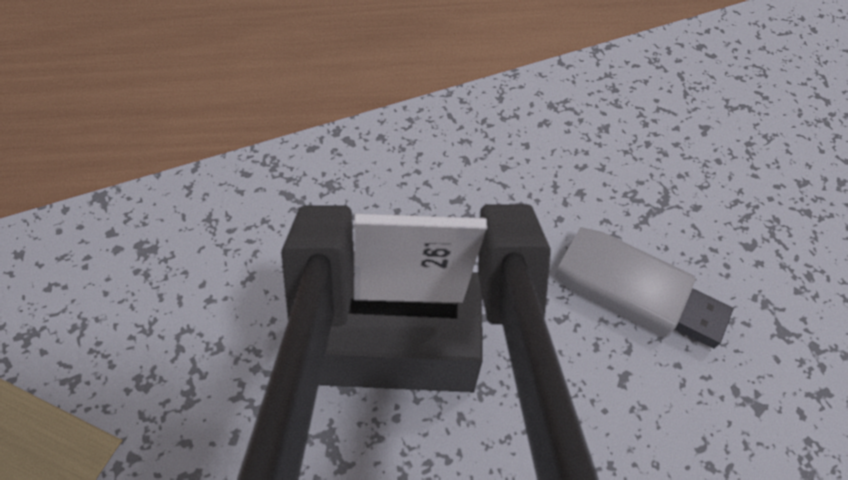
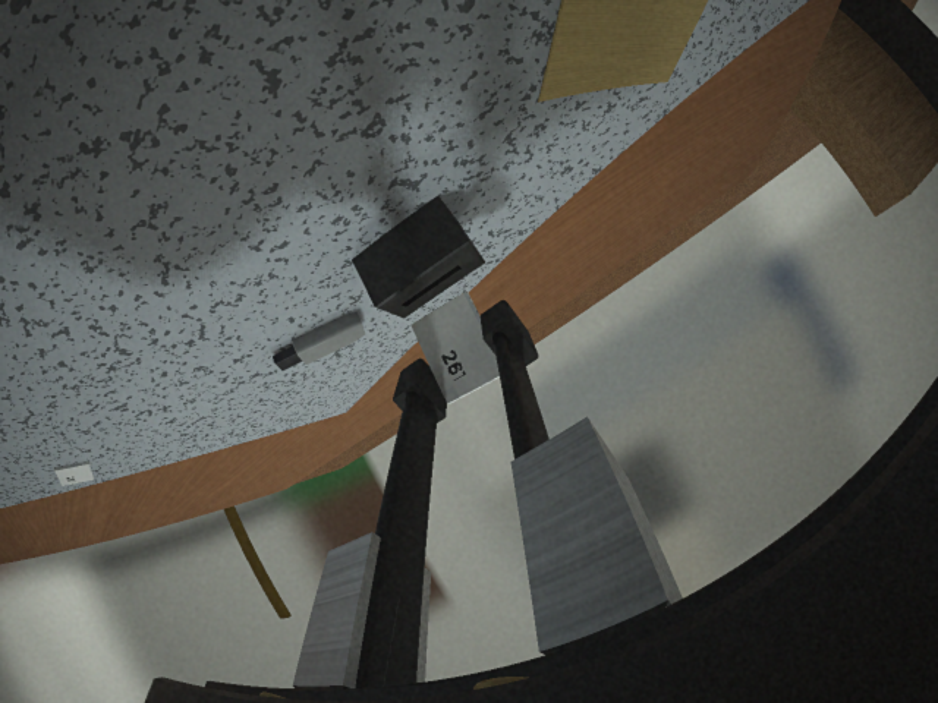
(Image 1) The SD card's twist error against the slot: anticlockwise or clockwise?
The twist error is anticlockwise.
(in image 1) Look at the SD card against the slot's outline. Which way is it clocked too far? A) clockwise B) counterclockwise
B
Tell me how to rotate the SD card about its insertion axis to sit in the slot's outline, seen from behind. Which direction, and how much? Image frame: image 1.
Clockwise, 3.1 degrees
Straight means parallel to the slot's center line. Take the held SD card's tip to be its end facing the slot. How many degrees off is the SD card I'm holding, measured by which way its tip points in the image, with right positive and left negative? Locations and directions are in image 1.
-3.9°
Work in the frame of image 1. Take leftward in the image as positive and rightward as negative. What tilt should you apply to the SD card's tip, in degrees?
-3.9°
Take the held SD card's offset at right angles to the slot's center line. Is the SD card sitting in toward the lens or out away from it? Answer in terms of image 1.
in
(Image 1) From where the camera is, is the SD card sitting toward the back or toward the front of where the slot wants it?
front
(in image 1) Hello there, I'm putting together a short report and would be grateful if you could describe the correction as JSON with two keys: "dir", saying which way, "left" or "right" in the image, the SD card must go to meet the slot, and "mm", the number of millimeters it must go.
{"dir": "left", "mm": 1}
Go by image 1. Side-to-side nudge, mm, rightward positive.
-1 mm
